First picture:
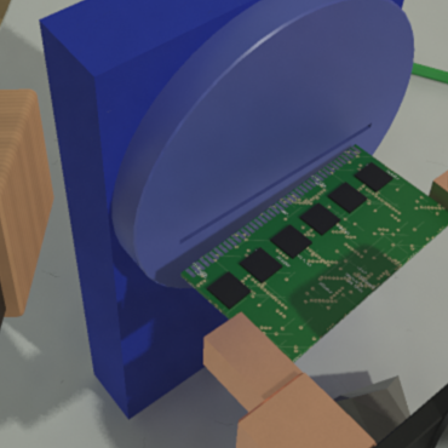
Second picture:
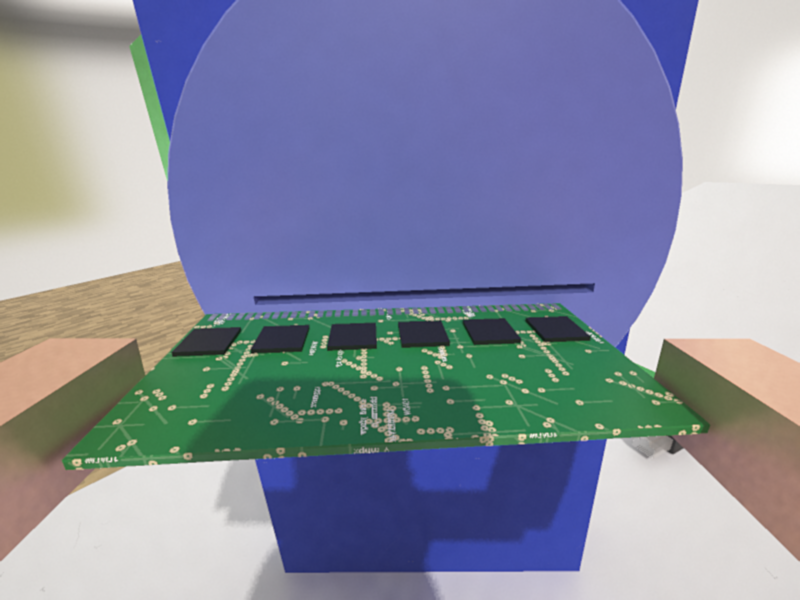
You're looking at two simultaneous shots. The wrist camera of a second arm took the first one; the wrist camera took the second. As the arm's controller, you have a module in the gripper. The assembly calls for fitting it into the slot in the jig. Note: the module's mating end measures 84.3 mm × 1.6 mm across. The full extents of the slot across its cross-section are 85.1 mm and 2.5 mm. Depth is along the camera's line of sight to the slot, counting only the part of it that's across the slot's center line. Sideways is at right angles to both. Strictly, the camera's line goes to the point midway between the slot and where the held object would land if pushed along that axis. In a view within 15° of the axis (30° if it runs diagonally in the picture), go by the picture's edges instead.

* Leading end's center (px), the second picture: (388, 311)
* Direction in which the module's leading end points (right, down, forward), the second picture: [-0.08, -0.37, 0.93]

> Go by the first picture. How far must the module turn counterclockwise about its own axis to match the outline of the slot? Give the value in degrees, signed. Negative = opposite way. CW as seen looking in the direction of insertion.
3

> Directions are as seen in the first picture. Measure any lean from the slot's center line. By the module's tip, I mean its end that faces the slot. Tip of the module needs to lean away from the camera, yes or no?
Yes

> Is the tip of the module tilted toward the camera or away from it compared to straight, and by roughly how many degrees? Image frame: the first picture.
Toward the camera, 2°
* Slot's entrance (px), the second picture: (420, 294)
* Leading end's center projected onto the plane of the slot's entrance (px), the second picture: (390, 301)
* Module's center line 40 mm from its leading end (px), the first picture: (366, 278)
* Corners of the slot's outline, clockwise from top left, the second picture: (257, 296), (590, 283), (588, 292), (259, 304)
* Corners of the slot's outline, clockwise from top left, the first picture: (182, 238), (369, 124), (368, 129), (182, 242)

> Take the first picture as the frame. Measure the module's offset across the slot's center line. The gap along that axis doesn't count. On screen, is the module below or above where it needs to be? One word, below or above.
below
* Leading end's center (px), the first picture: (274, 205)
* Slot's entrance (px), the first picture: (281, 180)
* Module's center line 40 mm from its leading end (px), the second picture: (402, 422)
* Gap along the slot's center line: 5.7 mm
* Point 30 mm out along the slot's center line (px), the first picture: (341, 238)
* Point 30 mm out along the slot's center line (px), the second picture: (424, 358)
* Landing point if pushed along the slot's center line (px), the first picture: (263, 194)

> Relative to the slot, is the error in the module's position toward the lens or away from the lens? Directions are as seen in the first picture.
Toward the lens

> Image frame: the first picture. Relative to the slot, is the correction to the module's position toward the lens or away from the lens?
Away from the lens
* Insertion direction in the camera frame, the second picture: [0.03, -0.39, 0.92]

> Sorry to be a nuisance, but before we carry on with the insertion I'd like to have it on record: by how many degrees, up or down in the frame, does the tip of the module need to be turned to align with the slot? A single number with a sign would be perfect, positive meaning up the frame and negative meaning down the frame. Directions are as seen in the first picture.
+6°

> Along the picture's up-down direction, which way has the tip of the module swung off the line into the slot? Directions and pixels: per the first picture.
Downward
